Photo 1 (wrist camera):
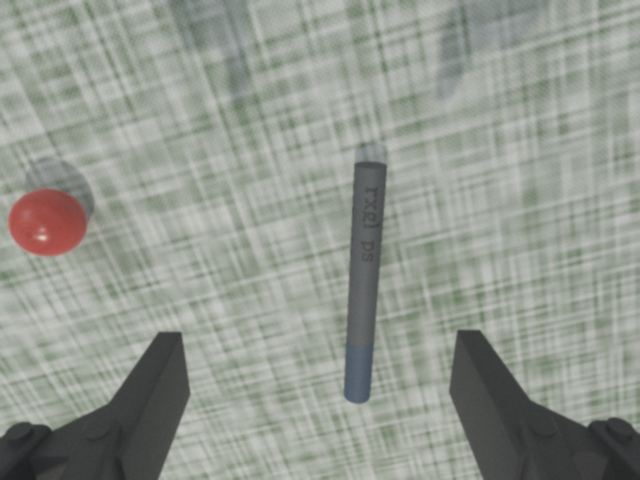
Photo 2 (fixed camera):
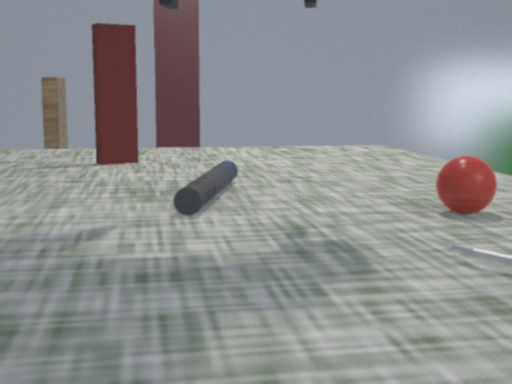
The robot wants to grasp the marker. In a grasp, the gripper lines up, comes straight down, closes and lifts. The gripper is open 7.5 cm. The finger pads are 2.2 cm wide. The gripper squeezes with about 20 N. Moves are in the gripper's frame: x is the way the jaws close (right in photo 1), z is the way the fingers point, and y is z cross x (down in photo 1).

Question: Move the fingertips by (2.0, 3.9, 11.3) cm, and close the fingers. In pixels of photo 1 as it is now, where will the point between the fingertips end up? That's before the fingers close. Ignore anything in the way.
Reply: (356, 289)

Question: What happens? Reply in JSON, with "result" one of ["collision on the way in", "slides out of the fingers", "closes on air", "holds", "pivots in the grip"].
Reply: {"result": "holds"}

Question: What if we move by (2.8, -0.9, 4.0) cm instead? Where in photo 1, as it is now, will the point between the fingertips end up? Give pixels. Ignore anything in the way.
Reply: (398, 270)

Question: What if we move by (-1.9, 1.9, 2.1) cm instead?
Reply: (265, 369)

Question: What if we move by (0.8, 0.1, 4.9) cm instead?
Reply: (340, 283)
